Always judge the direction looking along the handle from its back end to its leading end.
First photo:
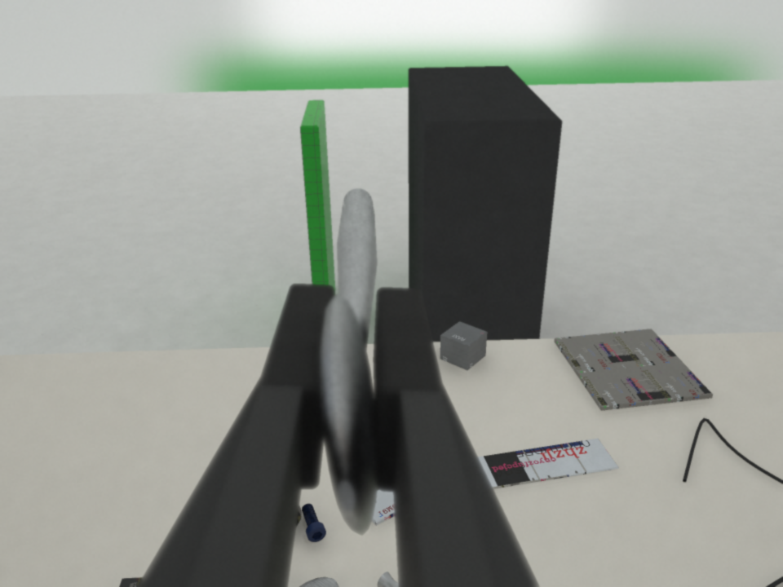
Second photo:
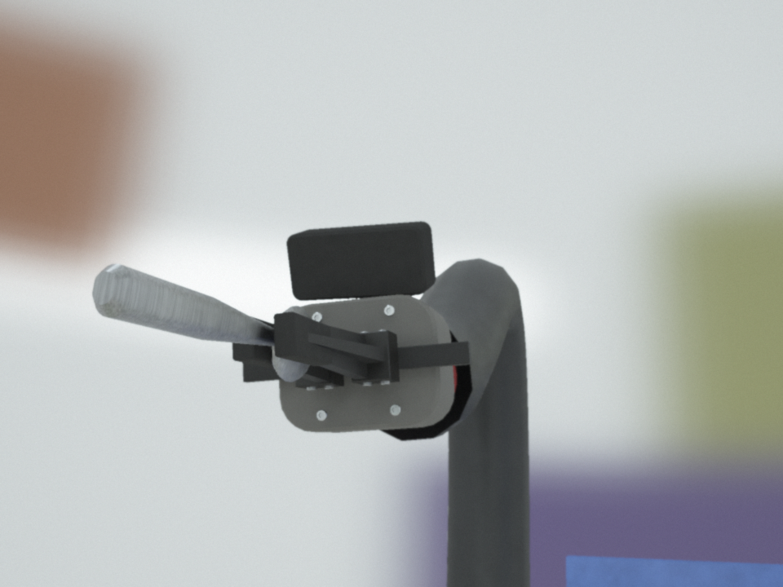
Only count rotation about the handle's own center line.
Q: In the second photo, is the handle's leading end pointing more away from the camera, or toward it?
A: Toward

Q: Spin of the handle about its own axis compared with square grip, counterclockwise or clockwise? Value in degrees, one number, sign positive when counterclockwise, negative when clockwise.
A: 11.9

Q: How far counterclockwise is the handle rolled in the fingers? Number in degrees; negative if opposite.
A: 11.9
